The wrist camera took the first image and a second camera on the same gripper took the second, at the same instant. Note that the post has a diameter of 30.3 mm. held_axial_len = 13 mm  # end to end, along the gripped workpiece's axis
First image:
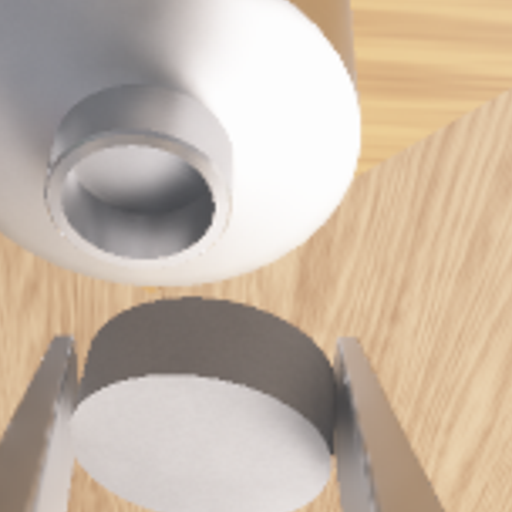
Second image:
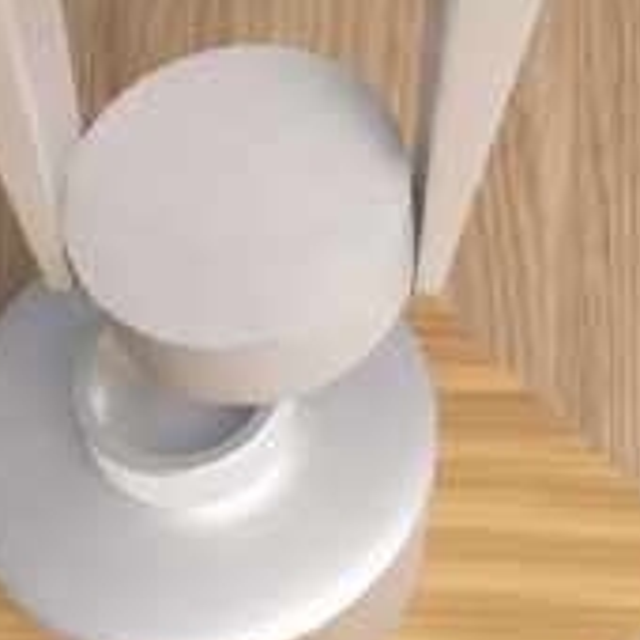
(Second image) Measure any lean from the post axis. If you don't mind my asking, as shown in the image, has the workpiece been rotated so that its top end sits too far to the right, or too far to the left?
Its top end sits 5° too far to the left.
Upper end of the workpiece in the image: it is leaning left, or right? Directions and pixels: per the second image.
left
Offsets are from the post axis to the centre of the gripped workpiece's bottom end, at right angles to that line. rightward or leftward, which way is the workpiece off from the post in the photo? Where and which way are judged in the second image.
rightward
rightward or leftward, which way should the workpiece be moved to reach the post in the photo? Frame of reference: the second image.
leftward
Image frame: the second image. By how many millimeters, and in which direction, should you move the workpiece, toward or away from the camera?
5.9 mm away from the camera
